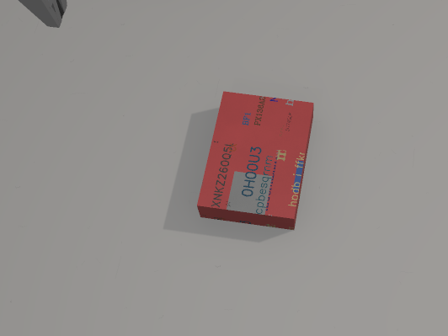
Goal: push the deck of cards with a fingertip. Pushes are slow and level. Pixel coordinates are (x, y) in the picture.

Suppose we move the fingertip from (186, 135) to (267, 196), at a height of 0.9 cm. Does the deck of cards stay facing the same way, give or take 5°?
No.

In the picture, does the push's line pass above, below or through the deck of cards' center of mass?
Below it

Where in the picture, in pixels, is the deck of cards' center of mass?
(257, 159)

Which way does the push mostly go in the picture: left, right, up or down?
right
